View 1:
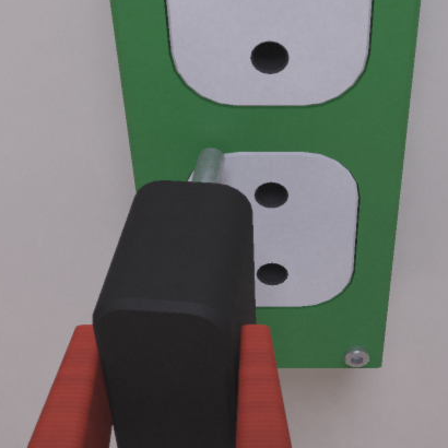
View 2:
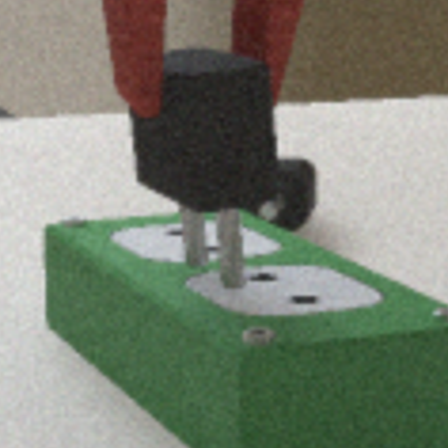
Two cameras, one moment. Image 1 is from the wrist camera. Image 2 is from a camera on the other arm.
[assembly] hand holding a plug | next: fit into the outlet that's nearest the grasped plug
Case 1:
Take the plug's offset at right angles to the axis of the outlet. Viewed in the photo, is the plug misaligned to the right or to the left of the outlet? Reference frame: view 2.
Left
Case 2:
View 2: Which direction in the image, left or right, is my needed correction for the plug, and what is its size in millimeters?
Right, 12 mm
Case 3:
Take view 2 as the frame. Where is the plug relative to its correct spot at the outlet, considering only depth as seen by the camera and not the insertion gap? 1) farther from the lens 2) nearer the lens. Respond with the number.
1
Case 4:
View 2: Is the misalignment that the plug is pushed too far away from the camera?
Yes
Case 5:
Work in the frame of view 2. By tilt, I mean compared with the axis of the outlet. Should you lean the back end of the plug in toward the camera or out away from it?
away
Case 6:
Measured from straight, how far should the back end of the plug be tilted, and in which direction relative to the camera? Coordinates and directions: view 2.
2°, away from the camera
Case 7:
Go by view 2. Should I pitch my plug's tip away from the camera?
No.
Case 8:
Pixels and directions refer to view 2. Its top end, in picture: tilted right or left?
left
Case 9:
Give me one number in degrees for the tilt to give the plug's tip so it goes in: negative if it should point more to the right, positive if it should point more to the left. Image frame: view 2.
+4°
